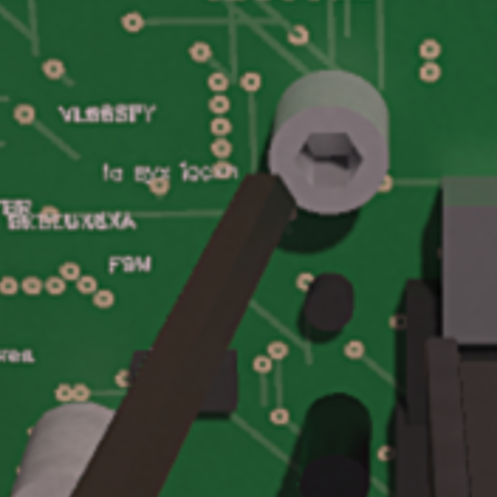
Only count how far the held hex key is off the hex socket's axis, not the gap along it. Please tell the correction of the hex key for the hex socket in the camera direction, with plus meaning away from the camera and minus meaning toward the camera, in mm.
+2.0 mm

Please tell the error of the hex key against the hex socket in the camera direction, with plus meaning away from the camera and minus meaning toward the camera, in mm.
-2.0 mm

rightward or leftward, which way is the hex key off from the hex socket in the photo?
leftward

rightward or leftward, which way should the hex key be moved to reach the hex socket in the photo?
rightward

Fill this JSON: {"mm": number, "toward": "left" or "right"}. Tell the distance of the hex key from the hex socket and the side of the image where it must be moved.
{"mm": 3.3, "toward": "right"}

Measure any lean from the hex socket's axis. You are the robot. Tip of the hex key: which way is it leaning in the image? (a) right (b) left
a

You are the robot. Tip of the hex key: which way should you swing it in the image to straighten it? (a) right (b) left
b

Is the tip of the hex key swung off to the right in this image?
Yes.
